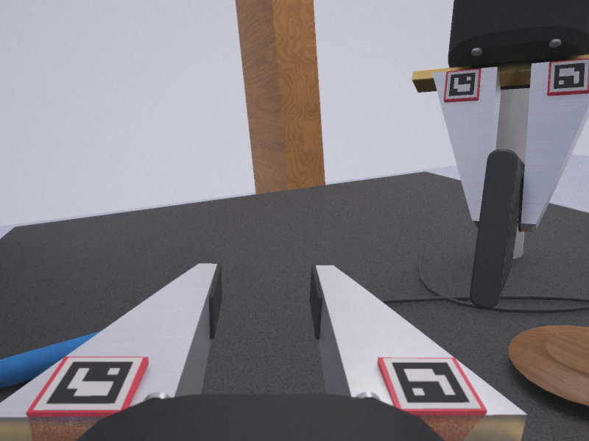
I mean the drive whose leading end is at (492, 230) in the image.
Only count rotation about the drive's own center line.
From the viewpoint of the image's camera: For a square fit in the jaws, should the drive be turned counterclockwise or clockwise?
Counterclockwise
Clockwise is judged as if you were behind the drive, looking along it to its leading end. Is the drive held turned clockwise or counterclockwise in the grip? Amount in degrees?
Counterclockwise, 4 degrees
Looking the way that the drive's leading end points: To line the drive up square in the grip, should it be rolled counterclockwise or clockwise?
Clockwise
